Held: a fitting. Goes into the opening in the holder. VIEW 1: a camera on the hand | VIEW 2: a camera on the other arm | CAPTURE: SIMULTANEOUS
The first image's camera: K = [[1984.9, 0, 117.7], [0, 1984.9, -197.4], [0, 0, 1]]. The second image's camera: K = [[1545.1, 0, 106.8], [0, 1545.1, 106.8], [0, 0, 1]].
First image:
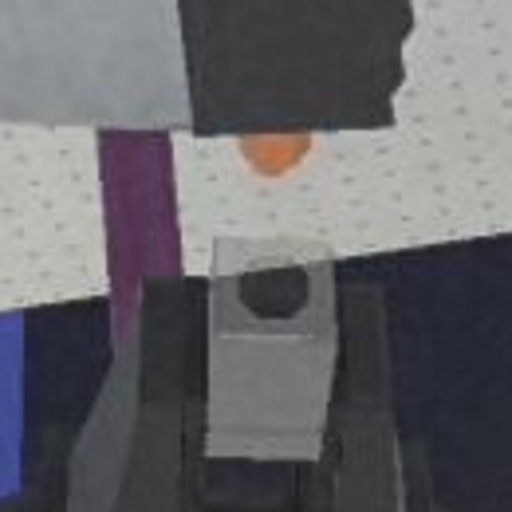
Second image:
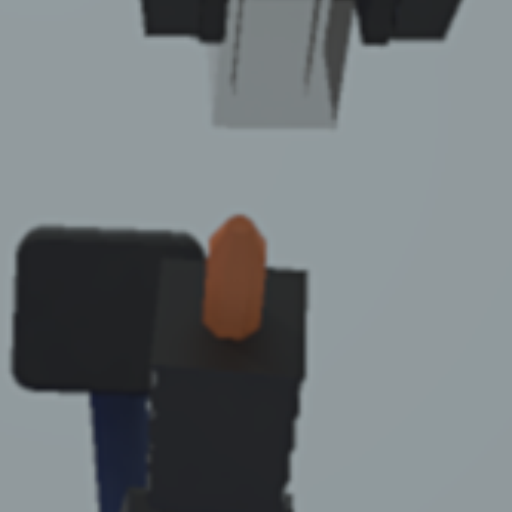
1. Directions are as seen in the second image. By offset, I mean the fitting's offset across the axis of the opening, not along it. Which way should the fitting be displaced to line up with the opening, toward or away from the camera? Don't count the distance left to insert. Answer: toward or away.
away
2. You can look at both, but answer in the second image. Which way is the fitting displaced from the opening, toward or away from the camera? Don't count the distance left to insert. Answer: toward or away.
toward
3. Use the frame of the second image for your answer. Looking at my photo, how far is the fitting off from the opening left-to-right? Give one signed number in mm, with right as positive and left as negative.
-1.3 mm
